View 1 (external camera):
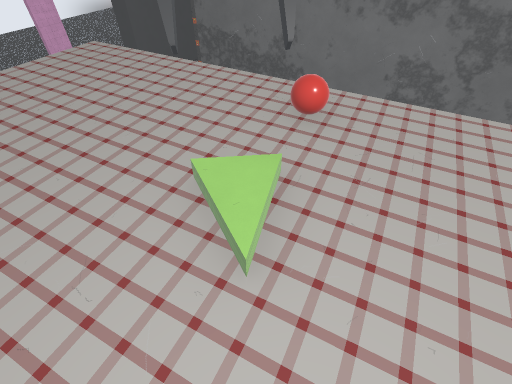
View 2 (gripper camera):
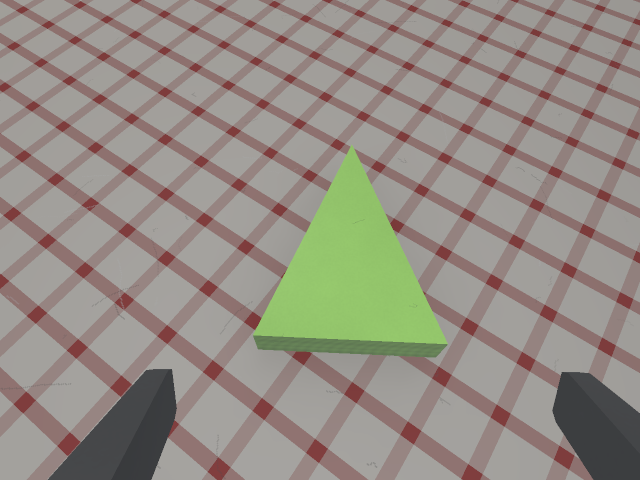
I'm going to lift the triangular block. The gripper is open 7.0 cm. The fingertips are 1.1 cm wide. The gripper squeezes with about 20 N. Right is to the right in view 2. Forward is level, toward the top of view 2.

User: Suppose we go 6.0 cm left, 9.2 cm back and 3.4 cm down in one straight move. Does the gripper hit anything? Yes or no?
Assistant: No
